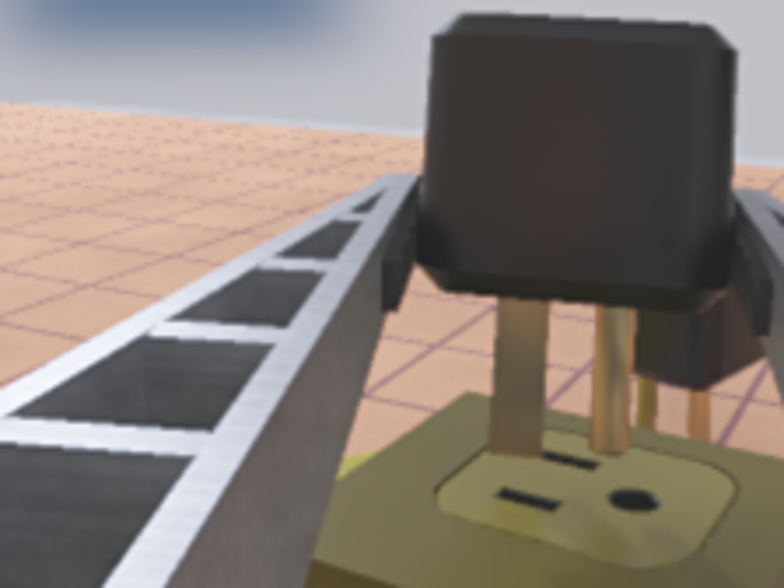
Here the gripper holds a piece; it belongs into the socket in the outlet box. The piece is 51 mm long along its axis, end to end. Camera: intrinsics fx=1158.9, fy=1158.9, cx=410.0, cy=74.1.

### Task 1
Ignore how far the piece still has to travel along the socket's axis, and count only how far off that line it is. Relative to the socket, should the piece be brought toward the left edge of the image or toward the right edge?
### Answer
It should be brought toward the right edge.
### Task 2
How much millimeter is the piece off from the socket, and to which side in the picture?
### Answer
3.6 mm to the left
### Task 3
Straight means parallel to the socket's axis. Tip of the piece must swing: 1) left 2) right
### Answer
2
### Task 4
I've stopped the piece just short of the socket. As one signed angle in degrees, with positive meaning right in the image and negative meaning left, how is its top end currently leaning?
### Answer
2°
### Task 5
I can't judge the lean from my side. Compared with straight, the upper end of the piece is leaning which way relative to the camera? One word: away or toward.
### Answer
away
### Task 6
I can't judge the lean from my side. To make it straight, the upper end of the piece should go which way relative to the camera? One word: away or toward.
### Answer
toward
